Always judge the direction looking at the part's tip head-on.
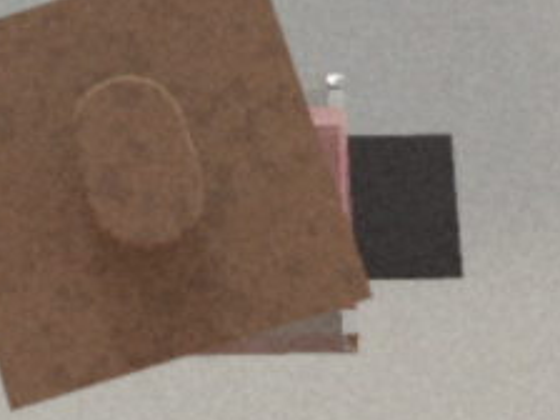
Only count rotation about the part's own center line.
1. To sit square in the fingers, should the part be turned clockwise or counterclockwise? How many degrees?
16.1 degrees clockwise
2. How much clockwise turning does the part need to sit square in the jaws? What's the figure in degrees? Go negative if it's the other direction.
16.1
